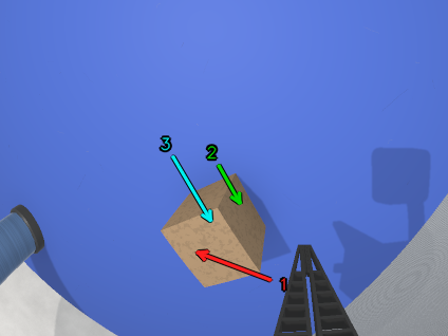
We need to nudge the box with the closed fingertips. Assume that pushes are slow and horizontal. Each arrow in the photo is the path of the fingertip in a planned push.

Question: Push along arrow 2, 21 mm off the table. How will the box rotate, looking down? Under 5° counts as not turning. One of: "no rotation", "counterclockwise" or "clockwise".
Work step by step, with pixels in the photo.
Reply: The push goes from (218, 165) to (239, 202).
In the photo, it goes mostly down.
The center of mass is at (219, 229). Projected to the push's height, it's at (222, 221).
The push's line passes right of the center of mass.
Pushing down, right of the center of mass, turns it clockwise.
Answer: clockwise
